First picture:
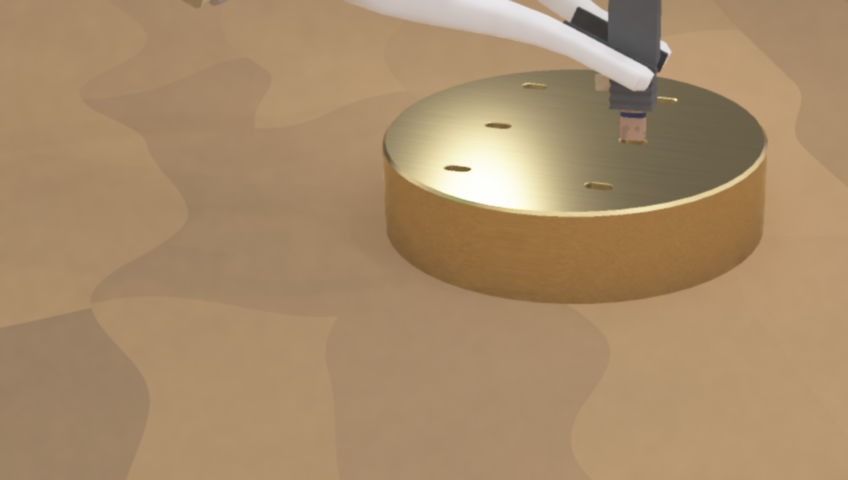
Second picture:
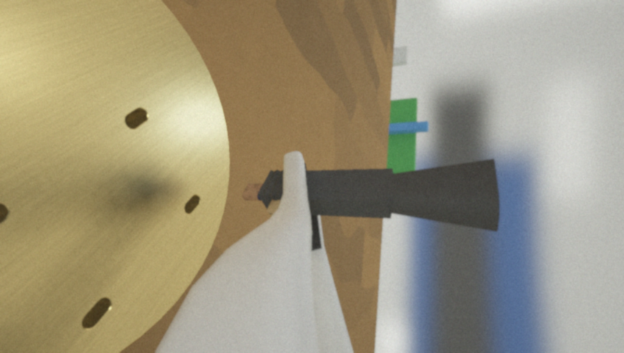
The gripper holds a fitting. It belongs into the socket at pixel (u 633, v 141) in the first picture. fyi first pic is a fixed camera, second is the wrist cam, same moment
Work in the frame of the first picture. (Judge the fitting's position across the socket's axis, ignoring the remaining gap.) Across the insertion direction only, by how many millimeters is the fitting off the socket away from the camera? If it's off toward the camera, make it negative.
-31.6 mm
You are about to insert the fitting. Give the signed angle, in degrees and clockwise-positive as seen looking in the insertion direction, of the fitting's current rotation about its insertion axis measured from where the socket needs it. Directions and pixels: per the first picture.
-7°
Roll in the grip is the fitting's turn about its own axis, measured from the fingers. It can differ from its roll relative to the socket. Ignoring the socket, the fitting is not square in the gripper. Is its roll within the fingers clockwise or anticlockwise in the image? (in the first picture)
Anticlockwise
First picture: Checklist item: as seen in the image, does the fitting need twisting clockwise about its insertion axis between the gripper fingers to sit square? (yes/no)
Yes
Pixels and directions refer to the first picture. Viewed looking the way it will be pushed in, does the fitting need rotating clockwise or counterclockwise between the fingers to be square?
clockwise
